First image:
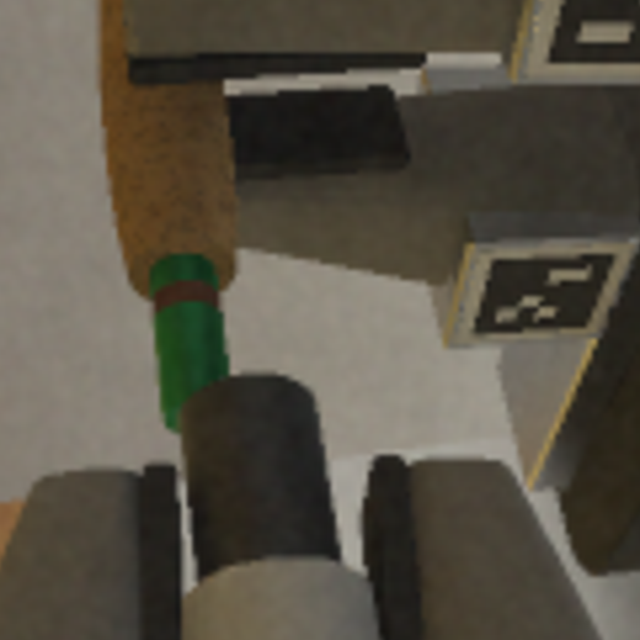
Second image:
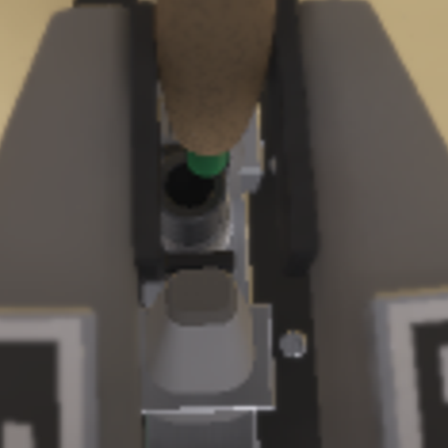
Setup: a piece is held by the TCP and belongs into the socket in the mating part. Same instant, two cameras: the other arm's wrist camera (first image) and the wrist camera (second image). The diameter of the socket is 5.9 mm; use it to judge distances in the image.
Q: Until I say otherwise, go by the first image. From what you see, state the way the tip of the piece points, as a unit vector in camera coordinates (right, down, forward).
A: [0.11, 0.89, -0.44]
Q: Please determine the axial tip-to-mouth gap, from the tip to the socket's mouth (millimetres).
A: 1 mm
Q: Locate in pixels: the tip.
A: (199, 419)
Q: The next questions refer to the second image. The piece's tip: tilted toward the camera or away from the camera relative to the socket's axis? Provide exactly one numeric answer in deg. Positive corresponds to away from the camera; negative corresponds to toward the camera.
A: 0.0
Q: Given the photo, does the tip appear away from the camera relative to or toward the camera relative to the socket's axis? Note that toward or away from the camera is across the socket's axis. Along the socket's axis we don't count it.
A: Away
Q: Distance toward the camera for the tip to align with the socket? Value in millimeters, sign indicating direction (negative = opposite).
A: 3
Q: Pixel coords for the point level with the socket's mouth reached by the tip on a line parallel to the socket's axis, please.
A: (206, 159)
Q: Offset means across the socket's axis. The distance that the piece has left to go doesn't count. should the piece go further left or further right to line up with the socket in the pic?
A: further left
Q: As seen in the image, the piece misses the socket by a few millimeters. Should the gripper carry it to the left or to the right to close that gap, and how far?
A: To the left, 2 mm
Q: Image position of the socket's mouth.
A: (188, 184)
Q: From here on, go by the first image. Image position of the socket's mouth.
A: (247, 407)
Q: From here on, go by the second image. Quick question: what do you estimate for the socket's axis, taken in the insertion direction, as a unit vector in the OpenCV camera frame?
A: [0.00, 0.46, 0.89]
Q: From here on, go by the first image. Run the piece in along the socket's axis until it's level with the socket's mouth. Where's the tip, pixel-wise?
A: (200, 428)
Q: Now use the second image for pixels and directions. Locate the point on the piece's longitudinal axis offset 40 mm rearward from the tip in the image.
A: (215, 6)
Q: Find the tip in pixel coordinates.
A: (206, 157)
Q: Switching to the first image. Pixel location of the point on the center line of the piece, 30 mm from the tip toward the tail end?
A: (164, 113)
